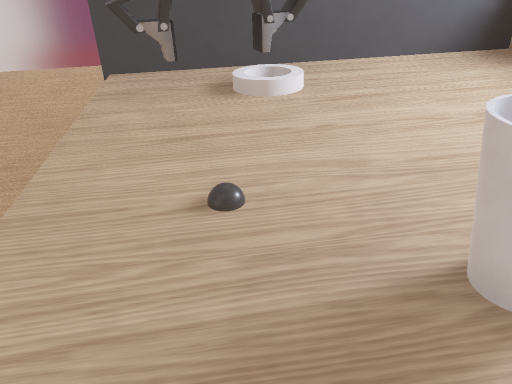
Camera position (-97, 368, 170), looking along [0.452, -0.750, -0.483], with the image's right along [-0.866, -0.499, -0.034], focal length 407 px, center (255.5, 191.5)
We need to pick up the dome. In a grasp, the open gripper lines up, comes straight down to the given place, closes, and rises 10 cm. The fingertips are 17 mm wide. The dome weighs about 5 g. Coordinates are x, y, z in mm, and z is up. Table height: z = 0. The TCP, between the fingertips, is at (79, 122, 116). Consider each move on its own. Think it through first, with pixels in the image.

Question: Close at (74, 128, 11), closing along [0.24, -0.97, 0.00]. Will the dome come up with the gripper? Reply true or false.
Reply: Open fingertips: (215, 207) and (239, 173)
Their height above the table: 11 mm
Way in: clear.
The fingers overlap it by 5 mm from their tips.
They meet a corner or a slope.
That's too steep for friction to hold.
Answer: false

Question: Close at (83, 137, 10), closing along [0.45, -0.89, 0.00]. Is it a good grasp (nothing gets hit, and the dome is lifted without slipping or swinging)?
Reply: Open fingertips: (207, 211) and (218, 176)
Their height above the table: 10 mm
Way in: clear.
The fingers overlap it by 6 mm from their tips.
They meet a corner or a slope.
That's too steep for friction to hold.
Answer: No.
